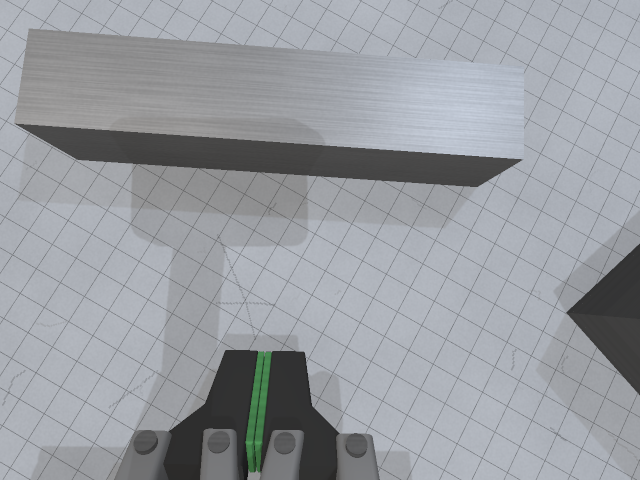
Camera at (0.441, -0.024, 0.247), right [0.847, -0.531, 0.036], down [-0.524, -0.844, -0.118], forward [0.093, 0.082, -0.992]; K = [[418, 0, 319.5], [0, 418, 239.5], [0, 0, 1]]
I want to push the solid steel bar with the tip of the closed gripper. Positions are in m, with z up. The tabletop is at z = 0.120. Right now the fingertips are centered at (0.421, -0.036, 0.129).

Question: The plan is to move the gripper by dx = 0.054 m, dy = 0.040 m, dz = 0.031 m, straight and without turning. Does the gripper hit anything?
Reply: No.

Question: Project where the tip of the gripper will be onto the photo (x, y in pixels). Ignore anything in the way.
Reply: (371, 96)

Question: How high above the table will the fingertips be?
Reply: 0.040 m
